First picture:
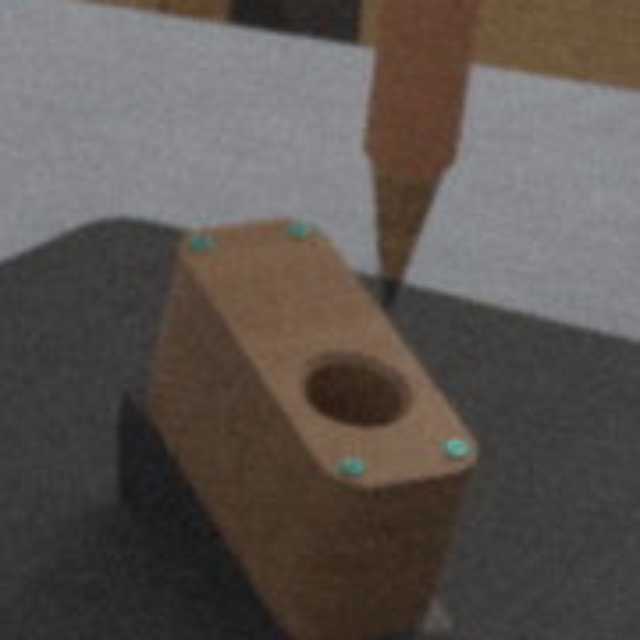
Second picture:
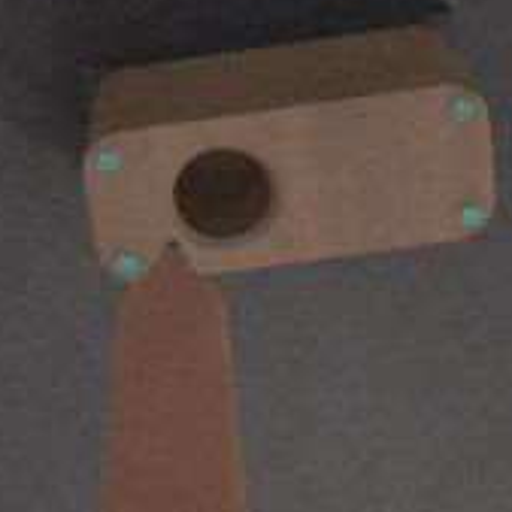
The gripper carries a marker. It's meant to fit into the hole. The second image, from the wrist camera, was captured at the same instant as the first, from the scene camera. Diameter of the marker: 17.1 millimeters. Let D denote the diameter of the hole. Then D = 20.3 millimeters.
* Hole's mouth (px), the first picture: (355, 389)
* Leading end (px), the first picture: (386, 308)
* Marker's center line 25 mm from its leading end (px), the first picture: (402, 202)
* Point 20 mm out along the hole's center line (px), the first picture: (376, 310)
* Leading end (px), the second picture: (172, 242)
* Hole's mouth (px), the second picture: (222, 197)
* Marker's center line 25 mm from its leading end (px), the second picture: (172, 292)
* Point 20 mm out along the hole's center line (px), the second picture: (225, 238)
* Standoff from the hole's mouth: 28.6 mm
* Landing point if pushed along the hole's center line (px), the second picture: (173, 183)
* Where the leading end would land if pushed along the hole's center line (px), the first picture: (356, 423)
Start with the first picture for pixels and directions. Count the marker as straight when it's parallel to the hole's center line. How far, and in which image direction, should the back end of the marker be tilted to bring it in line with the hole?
5° to the right
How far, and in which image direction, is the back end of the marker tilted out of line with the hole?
5° to the left
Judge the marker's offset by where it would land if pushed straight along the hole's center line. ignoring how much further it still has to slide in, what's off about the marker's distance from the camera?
it's too close
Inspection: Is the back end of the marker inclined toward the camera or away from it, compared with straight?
The back end is inclined 2° toward the camera.
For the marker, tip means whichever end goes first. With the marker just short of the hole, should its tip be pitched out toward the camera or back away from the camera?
Out toward the camera
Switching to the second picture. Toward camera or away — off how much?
3.4 mm toward the camera.
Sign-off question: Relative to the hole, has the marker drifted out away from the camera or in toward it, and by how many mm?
In toward the camera, 3.4 mm
